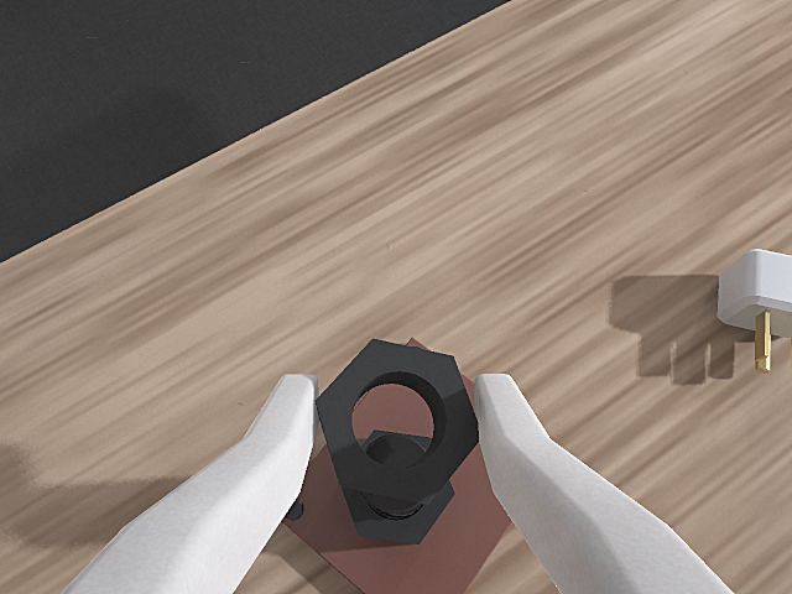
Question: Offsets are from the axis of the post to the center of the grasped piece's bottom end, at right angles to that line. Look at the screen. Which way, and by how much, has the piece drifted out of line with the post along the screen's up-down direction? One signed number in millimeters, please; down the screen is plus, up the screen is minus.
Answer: -9.8 mm

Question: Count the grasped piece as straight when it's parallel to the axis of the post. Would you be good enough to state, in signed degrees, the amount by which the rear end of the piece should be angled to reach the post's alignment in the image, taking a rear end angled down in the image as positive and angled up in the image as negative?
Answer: -4.6°

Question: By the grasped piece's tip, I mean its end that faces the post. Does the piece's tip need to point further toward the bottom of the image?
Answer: Yes

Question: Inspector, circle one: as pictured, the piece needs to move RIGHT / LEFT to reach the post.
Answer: Right

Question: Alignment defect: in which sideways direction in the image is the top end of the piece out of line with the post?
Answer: Right

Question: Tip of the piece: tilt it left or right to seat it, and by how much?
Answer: Right by 6.1°

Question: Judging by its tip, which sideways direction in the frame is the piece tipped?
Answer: Left
